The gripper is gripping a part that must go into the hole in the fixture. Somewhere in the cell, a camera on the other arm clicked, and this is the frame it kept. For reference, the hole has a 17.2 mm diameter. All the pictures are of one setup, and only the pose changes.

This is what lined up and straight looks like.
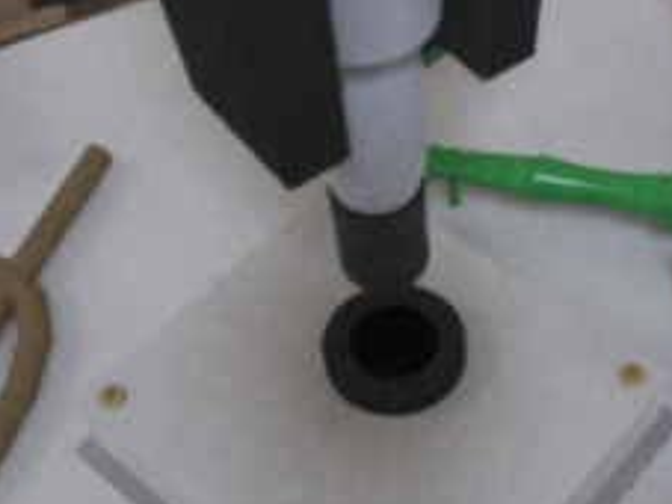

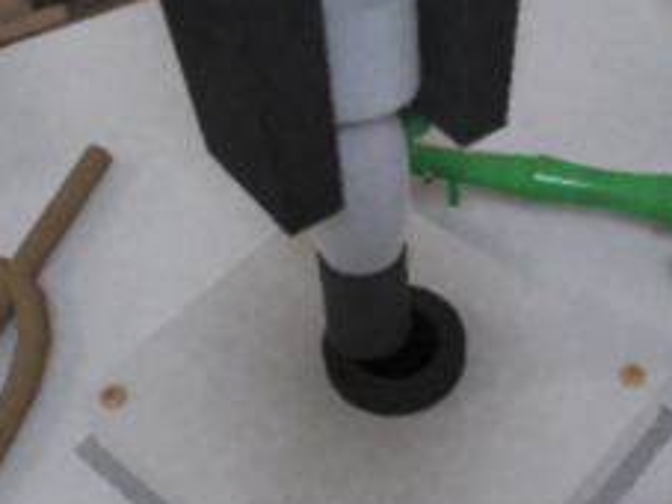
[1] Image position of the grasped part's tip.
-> (369, 330)

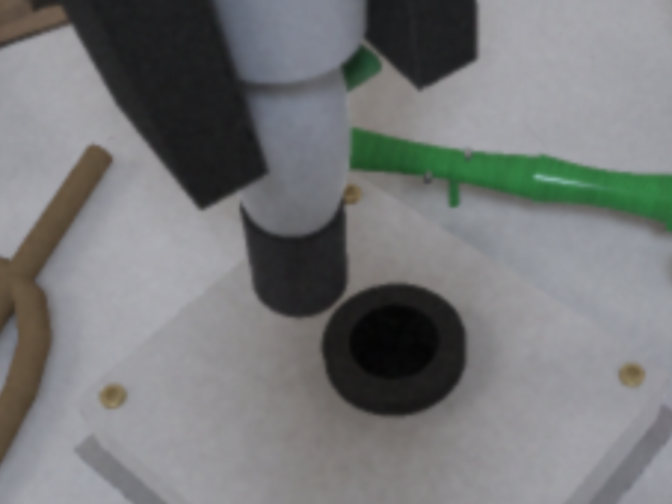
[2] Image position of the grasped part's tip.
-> (300, 281)

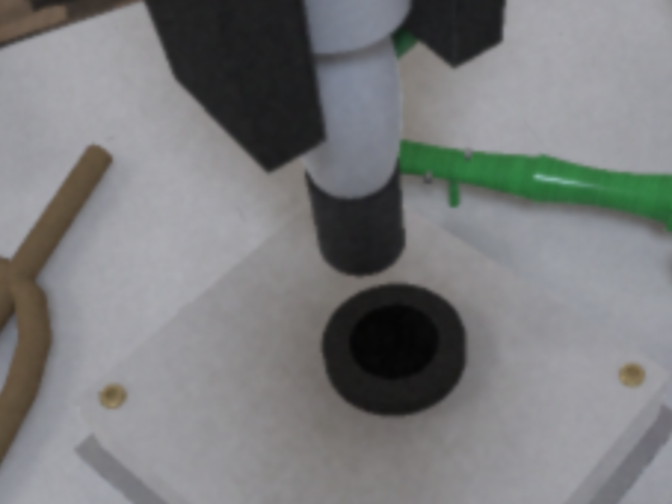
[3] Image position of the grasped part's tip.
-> (362, 244)

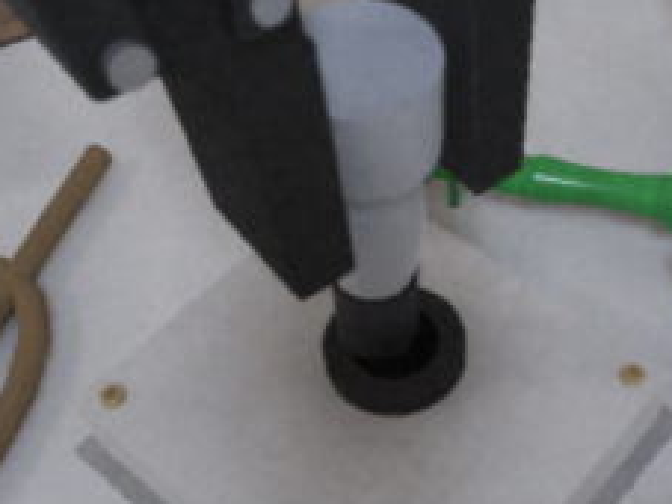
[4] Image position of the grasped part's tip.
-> (378, 325)

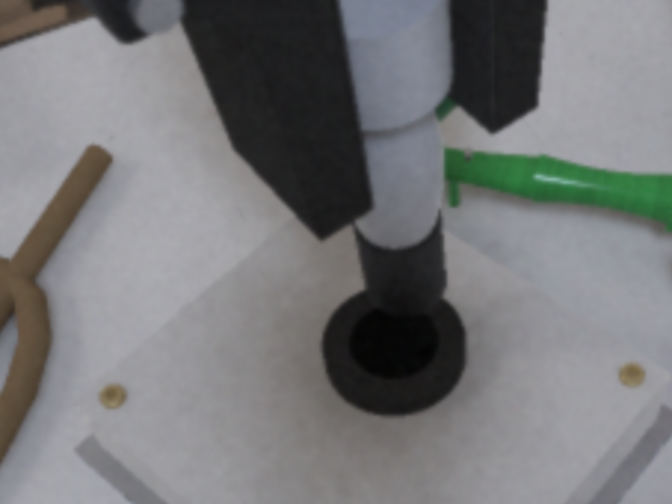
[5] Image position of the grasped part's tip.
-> (406, 284)

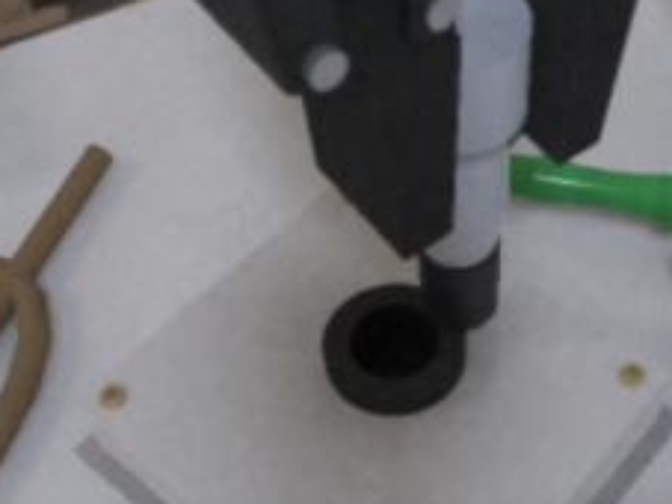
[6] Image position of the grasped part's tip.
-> (460, 301)

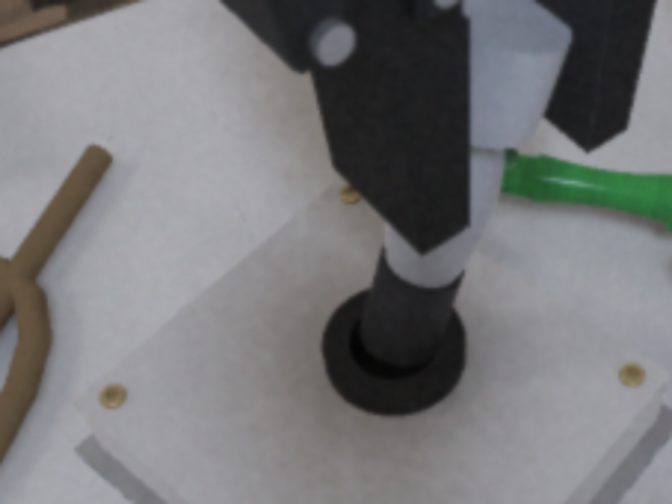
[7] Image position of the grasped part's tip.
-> (398, 338)
